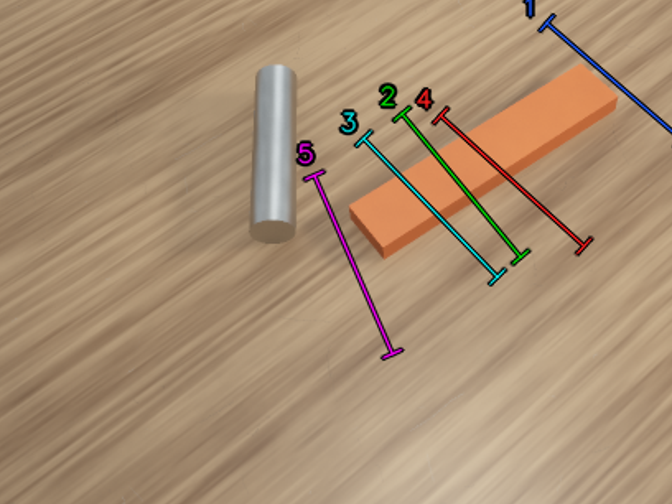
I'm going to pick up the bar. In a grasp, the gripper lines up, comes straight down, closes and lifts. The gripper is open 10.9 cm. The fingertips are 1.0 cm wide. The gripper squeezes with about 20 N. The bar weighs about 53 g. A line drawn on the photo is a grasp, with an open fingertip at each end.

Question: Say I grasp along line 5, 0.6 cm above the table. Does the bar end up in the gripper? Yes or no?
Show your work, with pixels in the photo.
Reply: Open fingertips: [314, 175] and [392, 353]
Way in: clear.
Between the pads: nothing. They close 0.4 cm to the side of it.
Answer: No
